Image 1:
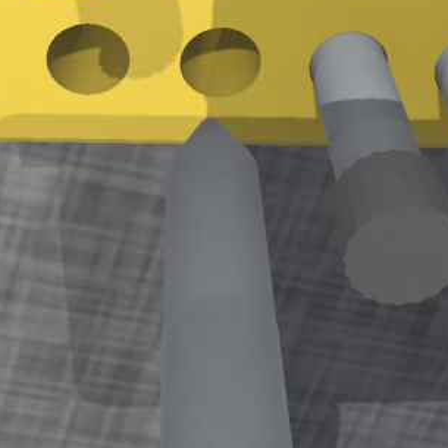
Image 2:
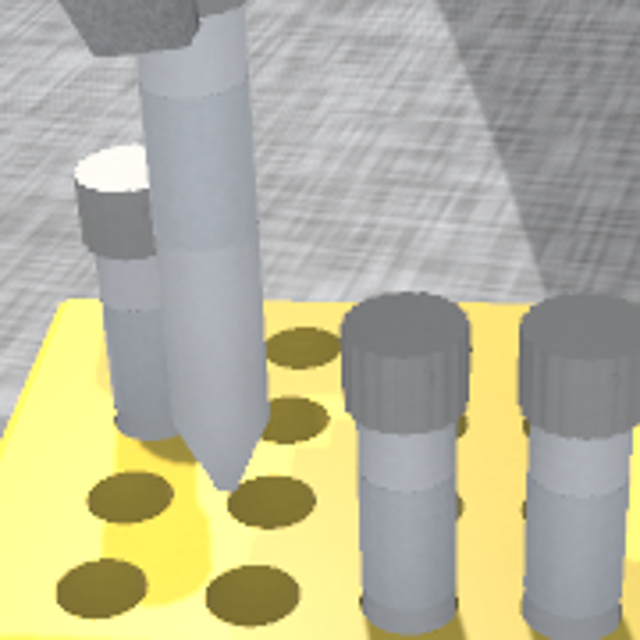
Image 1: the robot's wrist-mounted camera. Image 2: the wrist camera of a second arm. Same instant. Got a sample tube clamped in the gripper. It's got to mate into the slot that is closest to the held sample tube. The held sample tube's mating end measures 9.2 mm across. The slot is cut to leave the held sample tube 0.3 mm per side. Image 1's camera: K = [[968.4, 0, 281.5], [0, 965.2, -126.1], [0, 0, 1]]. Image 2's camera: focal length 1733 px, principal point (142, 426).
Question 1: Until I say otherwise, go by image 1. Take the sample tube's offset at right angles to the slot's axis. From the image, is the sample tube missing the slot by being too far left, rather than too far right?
Yes
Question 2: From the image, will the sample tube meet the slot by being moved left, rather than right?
No
